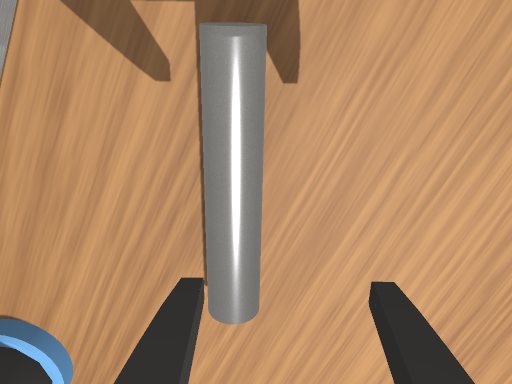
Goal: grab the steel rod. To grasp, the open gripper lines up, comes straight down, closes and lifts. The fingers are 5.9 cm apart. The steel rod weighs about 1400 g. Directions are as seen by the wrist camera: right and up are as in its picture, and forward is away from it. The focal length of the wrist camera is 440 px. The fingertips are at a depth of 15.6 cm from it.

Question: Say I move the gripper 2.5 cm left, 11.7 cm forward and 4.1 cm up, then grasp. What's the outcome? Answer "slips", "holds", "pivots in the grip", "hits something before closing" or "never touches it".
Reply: holds

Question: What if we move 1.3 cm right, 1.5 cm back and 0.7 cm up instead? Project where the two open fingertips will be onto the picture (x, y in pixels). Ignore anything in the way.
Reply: [238, 276] and [422, 280]

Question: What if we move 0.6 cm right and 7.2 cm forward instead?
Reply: [231, 257] and [345, 260]

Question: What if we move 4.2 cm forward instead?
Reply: [214, 267] and [345, 270]
